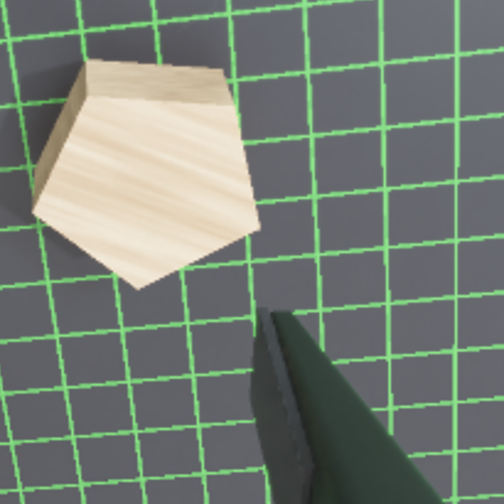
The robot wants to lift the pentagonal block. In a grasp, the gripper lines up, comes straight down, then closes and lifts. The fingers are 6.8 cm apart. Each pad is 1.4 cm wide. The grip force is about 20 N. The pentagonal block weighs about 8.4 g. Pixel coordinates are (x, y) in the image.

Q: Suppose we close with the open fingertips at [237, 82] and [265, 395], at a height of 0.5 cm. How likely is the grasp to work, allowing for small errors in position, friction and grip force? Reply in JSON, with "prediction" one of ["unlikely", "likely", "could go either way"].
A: {"prediction": "could go either way"}
